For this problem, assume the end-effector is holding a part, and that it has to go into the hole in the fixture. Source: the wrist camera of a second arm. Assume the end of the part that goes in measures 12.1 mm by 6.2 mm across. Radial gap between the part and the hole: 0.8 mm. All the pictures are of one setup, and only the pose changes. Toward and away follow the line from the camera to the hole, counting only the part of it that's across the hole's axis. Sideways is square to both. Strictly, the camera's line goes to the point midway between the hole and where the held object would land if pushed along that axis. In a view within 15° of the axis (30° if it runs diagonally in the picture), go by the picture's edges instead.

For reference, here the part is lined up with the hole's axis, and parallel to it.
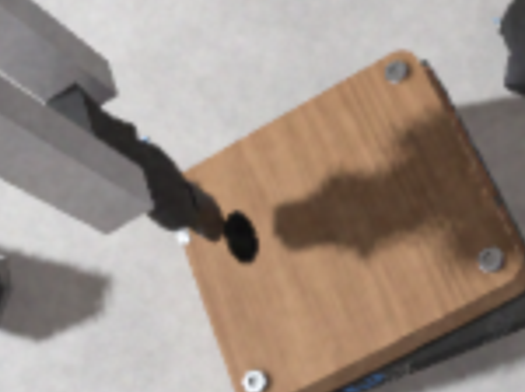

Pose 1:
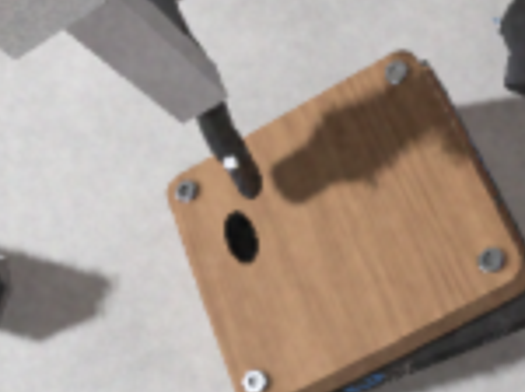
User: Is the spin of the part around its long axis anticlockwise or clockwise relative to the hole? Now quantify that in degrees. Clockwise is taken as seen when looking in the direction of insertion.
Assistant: 0 degrees
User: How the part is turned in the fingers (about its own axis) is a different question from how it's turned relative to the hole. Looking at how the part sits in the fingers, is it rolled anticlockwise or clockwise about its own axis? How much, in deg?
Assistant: 1 degree clockwise
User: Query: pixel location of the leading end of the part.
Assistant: [248, 179]
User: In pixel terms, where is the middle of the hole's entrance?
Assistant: [241, 237]

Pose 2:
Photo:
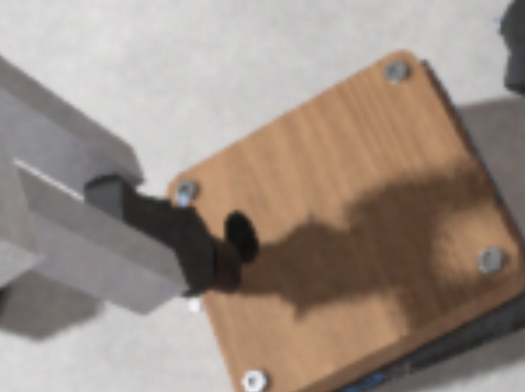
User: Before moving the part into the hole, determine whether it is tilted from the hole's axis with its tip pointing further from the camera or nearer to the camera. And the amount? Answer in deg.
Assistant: 4 degrees further
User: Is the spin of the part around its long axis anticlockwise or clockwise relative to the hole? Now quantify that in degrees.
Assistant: 19 degrees clockwise
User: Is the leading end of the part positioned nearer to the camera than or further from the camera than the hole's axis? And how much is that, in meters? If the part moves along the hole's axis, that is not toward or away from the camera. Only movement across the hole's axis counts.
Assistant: 0.0033 m nearer
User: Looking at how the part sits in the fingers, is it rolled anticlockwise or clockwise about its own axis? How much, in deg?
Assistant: 22 degrees clockwise
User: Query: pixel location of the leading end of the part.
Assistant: [229, 269]
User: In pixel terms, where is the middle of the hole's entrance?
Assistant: [241, 237]

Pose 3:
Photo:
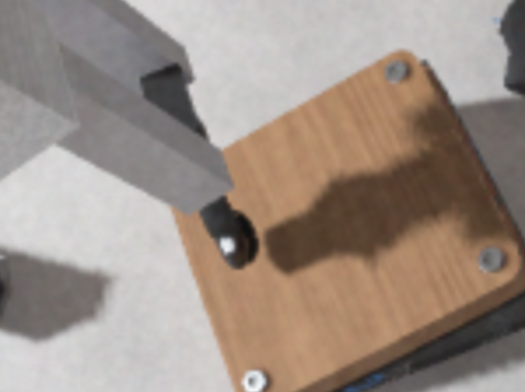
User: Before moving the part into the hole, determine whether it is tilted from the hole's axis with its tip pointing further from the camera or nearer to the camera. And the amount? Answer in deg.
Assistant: 3 degrees further
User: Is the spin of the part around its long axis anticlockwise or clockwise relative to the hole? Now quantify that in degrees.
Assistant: 0 degrees
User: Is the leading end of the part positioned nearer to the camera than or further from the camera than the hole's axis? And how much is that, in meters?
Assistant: 0.0048 m nearer
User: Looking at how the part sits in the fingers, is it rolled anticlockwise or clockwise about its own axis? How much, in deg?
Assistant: 1 degree clockwise
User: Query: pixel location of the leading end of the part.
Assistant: [233, 247]
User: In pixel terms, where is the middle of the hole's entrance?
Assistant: [241, 237]

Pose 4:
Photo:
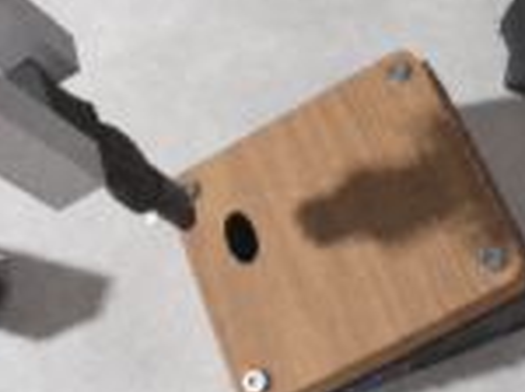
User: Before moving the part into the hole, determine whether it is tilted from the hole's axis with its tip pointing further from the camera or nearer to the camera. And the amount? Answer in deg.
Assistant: 2 degrees nearer
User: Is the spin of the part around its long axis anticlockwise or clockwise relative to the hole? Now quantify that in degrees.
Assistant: 7 degrees anticlockwise
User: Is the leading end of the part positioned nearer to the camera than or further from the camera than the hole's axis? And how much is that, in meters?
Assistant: 0.0010 m further
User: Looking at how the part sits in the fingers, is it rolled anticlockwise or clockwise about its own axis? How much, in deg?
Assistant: 8 degrees anticlockwise
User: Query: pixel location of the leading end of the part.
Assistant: [180, 207]
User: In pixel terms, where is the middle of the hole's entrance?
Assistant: [241, 237]

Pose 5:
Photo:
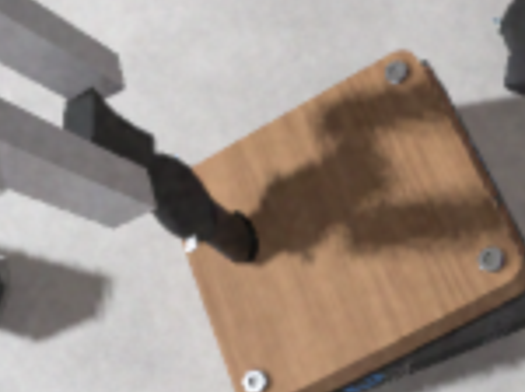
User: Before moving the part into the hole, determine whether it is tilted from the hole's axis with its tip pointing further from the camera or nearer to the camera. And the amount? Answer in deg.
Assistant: 17 degrees nearer
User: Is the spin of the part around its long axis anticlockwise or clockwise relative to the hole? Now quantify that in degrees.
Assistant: 5 degrees clockwise
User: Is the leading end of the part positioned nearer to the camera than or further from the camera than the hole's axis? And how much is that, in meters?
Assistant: 0.0016 m nearer
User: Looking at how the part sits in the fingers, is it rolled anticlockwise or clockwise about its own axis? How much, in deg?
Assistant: 2 degrees anticlockwise
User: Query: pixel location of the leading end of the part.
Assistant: [239, 242]
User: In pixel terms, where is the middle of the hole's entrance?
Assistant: [241, 237]

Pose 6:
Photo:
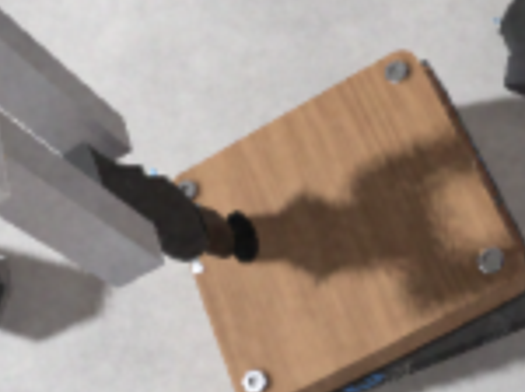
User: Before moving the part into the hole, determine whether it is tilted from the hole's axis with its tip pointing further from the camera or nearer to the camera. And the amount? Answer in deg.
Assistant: 4 degrees further
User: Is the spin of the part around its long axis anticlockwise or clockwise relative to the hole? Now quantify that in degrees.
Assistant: 0 degrees
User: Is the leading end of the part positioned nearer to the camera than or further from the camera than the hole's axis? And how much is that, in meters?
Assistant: 0.0012 m further
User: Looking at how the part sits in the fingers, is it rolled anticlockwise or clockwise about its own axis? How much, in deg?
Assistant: 0 degrees
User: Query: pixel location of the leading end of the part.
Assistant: [219, 234]
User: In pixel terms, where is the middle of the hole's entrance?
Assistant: [241, 237]
